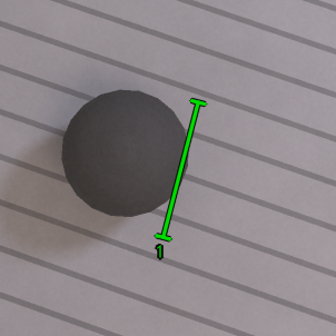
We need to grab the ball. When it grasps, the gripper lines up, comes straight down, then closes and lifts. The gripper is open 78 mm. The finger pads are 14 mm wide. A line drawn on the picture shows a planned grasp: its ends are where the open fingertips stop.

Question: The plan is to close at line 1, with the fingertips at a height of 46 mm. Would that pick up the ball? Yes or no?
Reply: No
